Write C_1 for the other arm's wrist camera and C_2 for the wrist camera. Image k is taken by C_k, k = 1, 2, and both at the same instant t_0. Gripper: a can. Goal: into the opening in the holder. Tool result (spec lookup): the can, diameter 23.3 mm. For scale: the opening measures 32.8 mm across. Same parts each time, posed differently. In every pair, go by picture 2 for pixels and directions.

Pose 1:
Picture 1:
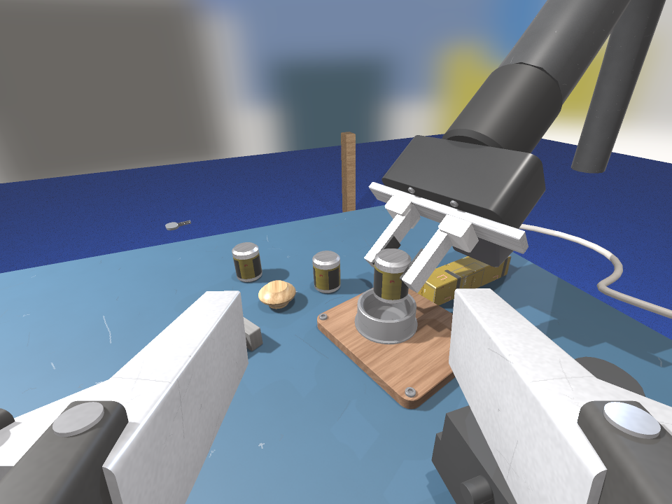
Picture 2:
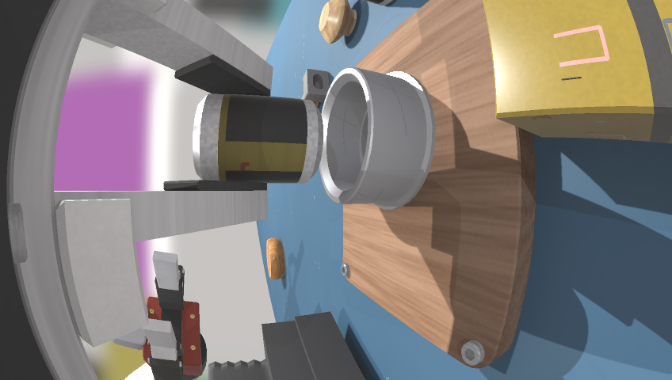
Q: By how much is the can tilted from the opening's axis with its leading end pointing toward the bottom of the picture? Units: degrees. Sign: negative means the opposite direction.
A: 0

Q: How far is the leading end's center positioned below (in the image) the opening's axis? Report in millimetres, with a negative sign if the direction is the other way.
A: 2.6
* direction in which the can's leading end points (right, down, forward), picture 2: [0.93, 0.00, 0.37]

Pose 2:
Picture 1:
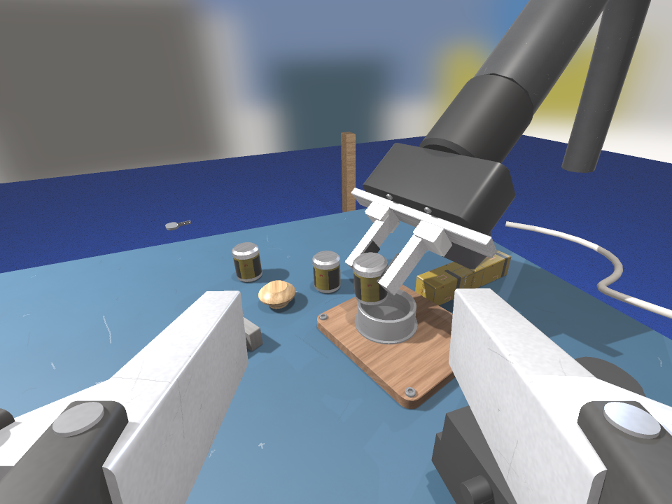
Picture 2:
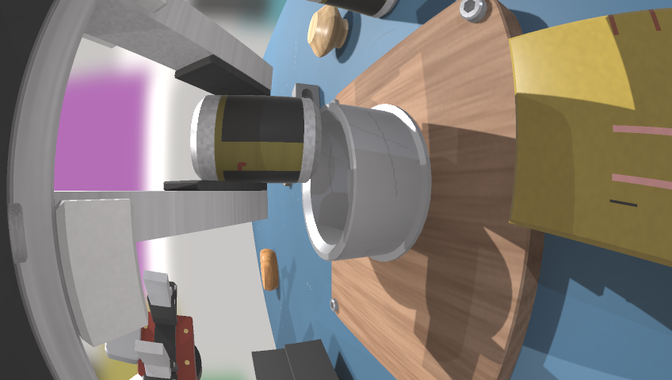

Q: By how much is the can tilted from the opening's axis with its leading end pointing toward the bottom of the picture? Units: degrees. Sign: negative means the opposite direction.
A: -1

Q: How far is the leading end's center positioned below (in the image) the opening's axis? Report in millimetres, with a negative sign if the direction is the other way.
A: -10.9
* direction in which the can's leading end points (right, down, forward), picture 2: [0.95, 0.00, 0.31]
